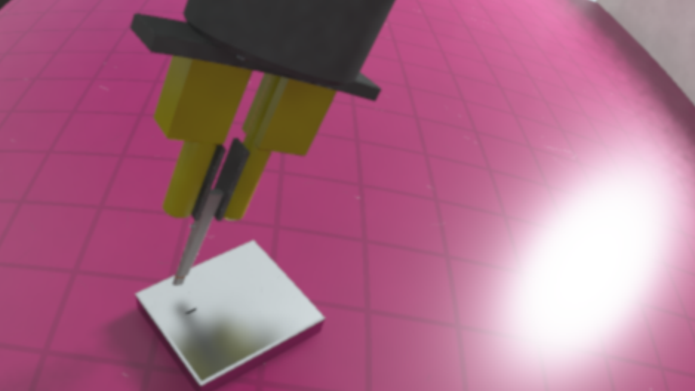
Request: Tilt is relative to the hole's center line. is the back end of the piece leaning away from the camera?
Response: yes
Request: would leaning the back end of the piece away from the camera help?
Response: no
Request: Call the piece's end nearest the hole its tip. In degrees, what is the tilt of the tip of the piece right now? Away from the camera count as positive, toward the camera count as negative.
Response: -9°
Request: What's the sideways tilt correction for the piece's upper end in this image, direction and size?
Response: Left, 17°
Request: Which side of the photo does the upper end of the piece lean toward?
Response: The right.
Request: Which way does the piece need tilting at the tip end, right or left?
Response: Right
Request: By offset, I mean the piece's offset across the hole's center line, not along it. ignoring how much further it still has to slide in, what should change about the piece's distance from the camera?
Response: make it closer
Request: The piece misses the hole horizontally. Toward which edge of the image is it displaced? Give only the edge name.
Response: left
